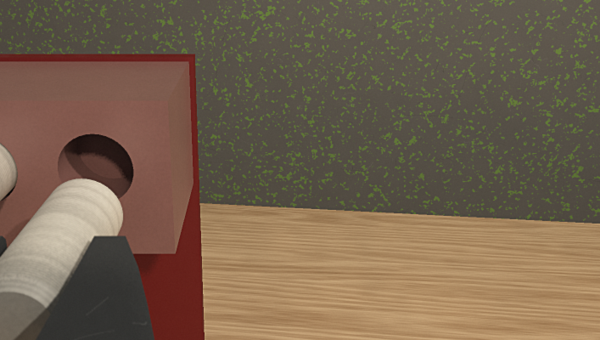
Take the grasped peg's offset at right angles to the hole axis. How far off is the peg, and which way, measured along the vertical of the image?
6 mm toward the bottom

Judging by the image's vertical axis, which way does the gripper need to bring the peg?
Up
